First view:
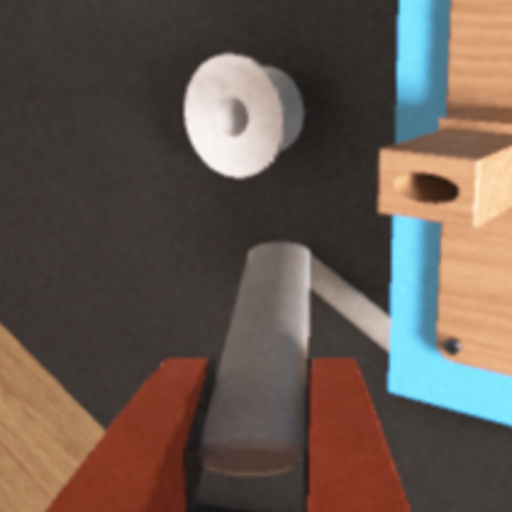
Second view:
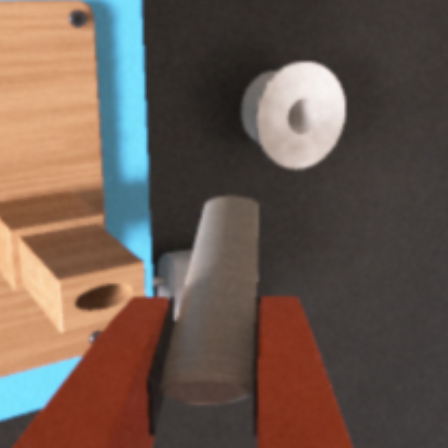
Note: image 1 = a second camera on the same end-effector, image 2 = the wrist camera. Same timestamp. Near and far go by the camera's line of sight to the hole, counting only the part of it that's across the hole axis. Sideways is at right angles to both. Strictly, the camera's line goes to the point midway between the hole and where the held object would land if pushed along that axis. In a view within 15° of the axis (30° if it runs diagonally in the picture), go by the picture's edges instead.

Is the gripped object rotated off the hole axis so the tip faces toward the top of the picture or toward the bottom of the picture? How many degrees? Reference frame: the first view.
up, 15°

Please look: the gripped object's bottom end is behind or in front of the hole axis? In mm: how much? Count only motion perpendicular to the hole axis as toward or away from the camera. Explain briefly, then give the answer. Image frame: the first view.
The first view: tip at (279, 252), hole at (426, 188)
The second view: tip at (231, 205), hole at (104, 296)
Let g be the gap along the axis, d the offset away from the first view's camera, and s the offset downward in the first view
s ≈ -0.1 mm
In the first view it looks 34.4 mm out along the axis: 0.46 g + 0.89 d = 34.4
In the second view it looks -36.8 mm across the axis (down is positive): -0.99 d - 0.14 s = -36.8
Solving: g = 2.8 mm, d = 37.2 mm
So: behind, 37.2 mm

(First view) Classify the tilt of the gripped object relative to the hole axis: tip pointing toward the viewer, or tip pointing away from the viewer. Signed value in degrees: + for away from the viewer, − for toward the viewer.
+29
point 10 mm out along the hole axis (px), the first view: (403, 198)
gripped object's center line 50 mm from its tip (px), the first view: (266, 345)
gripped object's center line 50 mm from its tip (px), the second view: (220, 288)
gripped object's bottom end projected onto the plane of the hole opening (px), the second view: (225, 202)
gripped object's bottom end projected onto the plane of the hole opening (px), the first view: (287, 249)

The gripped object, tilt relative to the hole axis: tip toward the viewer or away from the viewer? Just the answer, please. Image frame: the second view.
away

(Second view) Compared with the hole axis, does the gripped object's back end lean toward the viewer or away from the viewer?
toward
